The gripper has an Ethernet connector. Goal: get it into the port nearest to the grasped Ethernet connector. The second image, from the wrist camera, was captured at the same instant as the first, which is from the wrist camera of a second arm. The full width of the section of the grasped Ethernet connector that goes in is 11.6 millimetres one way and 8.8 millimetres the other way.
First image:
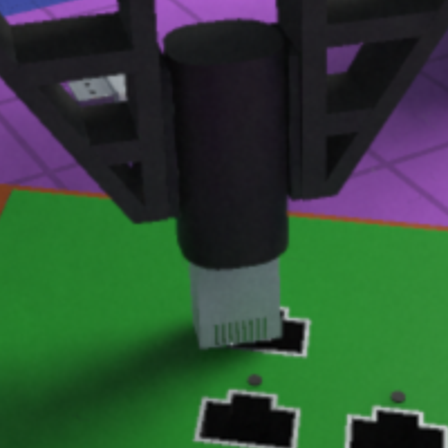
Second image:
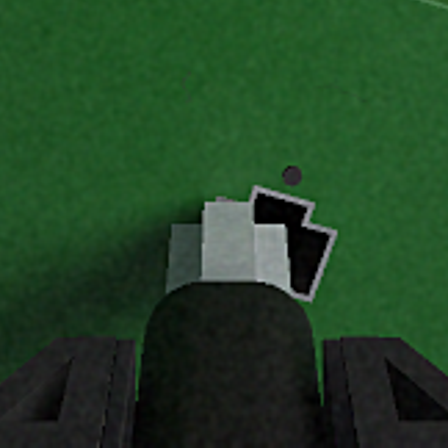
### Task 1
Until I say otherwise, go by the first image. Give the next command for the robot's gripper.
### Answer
Swing the Ethernet connector's tail end 4° right and 5° toward the camera, pivoting on its tip. Roll it 19° clockwise, as seen from its tail end. Move the Ethernet connector 3.7 mm right and 0.8 mm away from the camera. Then push it straight in.
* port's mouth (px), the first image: (262, 333)
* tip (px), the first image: (236, 331)
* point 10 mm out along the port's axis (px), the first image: (265, 278)
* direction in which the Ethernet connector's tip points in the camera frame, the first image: [0.07, 0.88, 0.47]
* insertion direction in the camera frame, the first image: [0.01, 0.84, 0.55]
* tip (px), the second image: (228, 254)
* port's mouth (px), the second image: (264, 249)
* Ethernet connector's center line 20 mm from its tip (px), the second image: (228, 400)
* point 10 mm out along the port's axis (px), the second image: (274, 323)
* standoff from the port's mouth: 0.8 mm
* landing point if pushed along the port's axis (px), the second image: (228, 249)
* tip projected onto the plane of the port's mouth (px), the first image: (236, 335)
